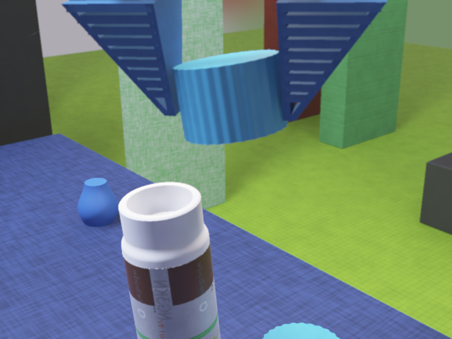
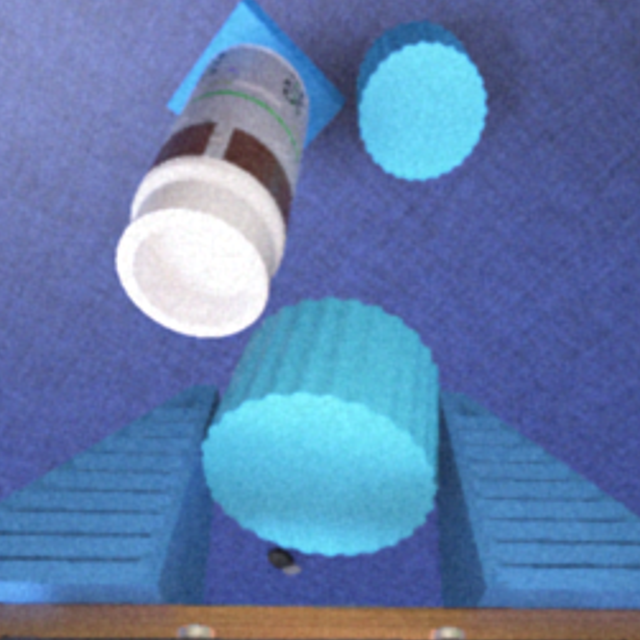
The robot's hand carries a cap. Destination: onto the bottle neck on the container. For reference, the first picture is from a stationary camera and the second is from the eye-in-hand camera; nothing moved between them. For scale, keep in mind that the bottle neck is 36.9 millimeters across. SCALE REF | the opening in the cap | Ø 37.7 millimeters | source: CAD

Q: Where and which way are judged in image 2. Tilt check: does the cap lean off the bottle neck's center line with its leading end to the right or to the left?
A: Right
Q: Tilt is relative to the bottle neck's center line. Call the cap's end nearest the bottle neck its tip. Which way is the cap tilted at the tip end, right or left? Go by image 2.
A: Right
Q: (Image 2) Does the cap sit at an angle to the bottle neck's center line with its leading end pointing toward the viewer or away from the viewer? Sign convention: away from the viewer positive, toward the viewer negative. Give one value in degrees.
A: 4.7
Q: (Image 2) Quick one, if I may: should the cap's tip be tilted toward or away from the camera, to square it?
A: Toward
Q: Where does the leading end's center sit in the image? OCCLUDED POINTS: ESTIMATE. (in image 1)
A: (236,130)
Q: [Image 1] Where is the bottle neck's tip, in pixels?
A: (159,199)
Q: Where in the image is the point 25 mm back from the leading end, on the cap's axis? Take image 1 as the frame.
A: (227,69)
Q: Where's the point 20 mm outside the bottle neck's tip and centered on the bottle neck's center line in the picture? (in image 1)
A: (153,158)
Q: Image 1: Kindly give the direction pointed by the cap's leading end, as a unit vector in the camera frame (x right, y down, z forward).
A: [0.15, 0.95, 0.29]
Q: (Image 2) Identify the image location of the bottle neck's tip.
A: (193,280)
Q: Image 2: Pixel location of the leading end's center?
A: (339,384)
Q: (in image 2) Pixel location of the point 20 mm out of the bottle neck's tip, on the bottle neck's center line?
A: (175,333)
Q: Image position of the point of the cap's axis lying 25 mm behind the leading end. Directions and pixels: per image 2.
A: (320,469)
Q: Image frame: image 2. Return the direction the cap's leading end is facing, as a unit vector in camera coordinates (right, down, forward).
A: [0.12, -0.68, 0.73]
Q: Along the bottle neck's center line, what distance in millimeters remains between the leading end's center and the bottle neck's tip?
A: 33.5 mm
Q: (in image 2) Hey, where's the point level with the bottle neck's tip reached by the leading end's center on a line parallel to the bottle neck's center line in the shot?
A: (345,290)
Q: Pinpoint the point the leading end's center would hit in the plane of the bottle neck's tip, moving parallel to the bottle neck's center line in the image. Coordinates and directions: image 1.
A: (242,202)
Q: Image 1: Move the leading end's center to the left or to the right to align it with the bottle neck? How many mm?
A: Left, 35.9 mm
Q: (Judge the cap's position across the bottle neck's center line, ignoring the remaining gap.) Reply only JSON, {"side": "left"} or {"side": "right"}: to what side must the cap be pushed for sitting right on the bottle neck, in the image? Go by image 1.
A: {"side": "left"}
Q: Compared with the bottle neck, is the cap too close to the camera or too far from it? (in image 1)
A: Too close
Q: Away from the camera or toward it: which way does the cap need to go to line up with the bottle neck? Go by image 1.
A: away
